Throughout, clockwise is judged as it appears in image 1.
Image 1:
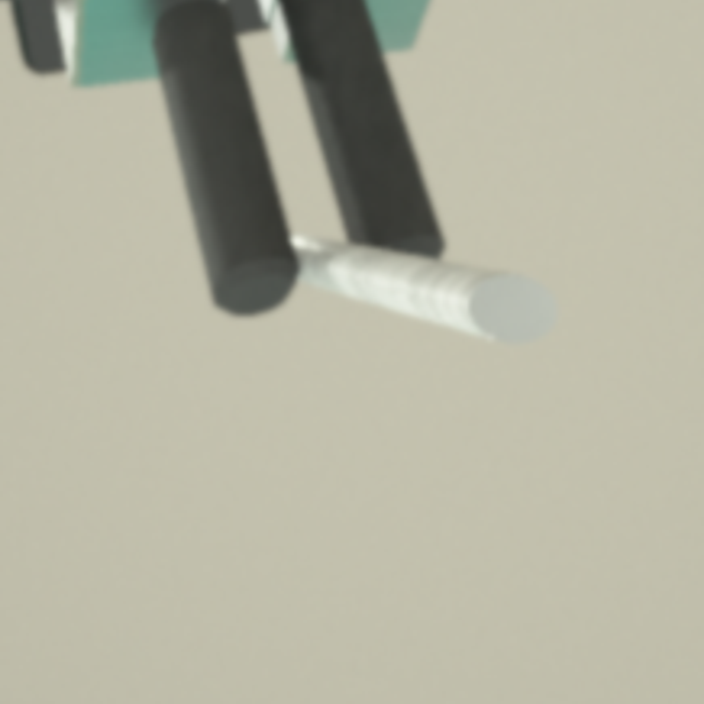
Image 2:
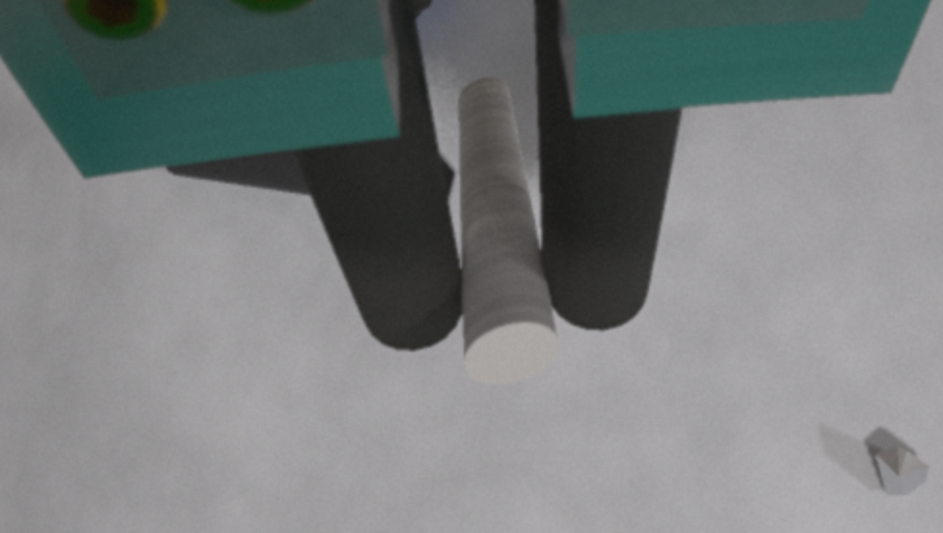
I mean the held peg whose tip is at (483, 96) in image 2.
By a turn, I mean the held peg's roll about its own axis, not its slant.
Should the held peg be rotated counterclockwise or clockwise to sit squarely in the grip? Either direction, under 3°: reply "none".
Counterclockwise
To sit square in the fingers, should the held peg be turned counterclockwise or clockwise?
Counterclockwise
